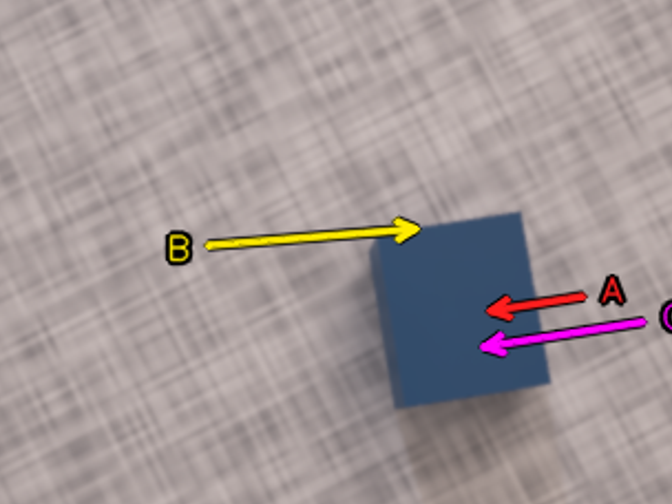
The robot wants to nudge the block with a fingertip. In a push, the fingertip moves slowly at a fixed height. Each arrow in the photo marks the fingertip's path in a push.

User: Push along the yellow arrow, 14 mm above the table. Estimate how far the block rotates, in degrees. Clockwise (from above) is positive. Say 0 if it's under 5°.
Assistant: 24
